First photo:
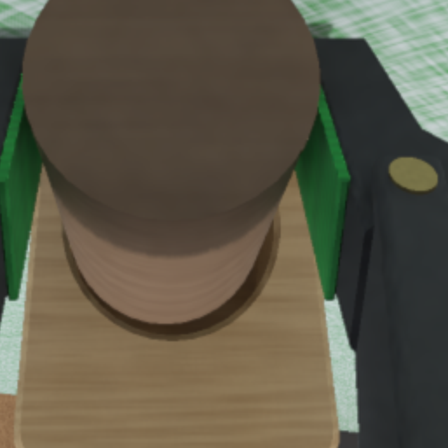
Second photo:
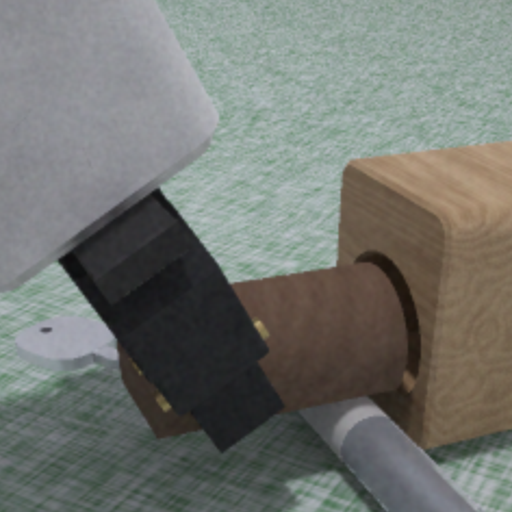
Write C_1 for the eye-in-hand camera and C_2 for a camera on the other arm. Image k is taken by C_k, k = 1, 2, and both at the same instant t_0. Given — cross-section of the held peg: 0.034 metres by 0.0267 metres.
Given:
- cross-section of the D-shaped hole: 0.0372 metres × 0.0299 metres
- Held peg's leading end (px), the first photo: (164, 214)
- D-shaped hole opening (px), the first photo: (170, 216)
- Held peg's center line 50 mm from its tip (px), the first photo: (169, 102)
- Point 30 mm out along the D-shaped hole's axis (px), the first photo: (174, 159)
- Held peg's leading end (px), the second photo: (372, 330)
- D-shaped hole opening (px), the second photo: (379, 328)
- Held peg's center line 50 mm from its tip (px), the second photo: (183, 364)
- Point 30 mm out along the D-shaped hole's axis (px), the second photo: (270, 348)
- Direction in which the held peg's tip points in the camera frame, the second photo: [0.92, -0.19, 0.33]
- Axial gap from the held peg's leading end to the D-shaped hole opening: 3 mm
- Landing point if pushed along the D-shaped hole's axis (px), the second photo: (381, 328)
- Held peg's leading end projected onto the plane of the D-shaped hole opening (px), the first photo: (164, 219)
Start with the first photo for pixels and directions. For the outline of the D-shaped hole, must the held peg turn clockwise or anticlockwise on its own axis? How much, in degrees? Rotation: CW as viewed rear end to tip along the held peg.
0°
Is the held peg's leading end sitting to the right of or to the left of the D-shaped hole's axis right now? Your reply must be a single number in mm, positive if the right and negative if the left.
-1
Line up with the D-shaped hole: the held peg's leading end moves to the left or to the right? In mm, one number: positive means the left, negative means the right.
-1
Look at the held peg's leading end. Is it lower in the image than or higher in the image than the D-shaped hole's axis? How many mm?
0 mm
